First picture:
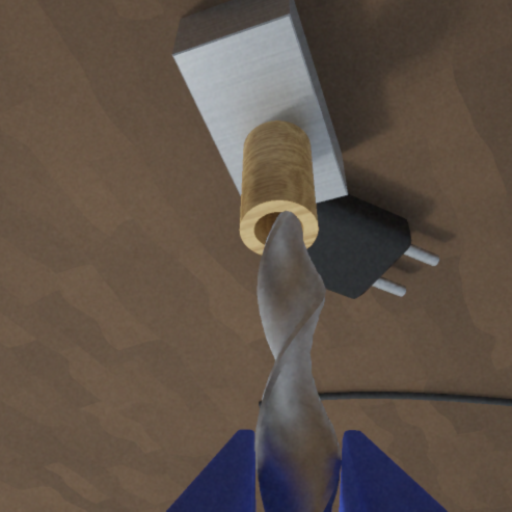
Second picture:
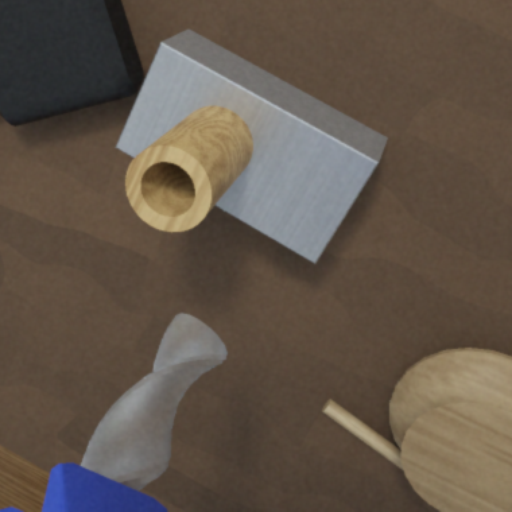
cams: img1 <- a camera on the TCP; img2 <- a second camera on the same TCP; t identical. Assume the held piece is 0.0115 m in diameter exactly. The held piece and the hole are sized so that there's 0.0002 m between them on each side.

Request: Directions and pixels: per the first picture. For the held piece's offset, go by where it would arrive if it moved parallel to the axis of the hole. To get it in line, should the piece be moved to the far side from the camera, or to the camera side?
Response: To the far side from the camera, 22.7 mm.

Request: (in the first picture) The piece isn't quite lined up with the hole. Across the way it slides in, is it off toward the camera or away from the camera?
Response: toward

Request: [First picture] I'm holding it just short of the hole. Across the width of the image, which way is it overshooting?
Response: To the right.

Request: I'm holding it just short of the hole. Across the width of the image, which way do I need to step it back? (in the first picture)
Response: To the left.
